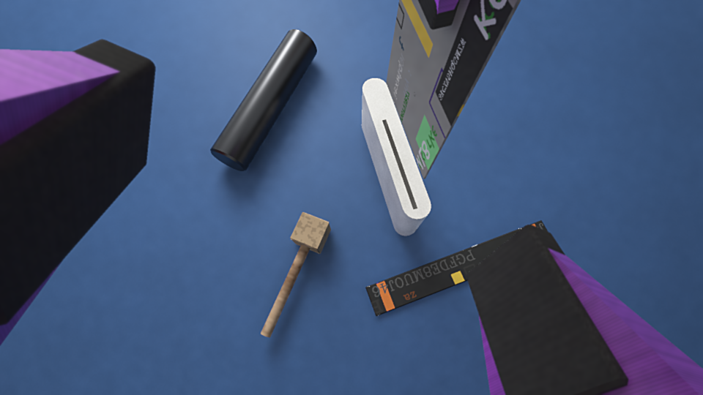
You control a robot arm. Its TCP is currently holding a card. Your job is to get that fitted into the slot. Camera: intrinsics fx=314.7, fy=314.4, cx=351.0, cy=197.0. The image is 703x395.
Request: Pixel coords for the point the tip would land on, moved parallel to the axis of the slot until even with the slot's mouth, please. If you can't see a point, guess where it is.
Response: [396, 156]
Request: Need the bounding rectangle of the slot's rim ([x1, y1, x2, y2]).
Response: [382, 119, 417, 209]
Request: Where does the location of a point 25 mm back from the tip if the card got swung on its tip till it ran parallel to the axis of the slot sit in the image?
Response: [413, 93]
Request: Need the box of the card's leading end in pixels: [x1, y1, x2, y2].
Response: [386, 85, 424, 176]
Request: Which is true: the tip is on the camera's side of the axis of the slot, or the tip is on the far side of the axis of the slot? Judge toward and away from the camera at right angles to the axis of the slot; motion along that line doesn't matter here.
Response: far side
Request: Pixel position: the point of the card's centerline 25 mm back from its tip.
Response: [415, 90]
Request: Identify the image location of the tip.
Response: [404, 127]
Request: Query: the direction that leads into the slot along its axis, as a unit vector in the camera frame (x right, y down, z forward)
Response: [0.02, 0.33, 0.94]
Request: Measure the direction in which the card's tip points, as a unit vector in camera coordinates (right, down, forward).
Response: [-0.01, 0.37, 0.93]
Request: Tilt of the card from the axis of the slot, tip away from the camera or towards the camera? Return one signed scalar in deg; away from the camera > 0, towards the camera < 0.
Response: -3
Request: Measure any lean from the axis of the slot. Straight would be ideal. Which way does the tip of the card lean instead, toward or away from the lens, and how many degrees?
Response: Toward the lens, 3°
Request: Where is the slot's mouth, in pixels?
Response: [398, 162]
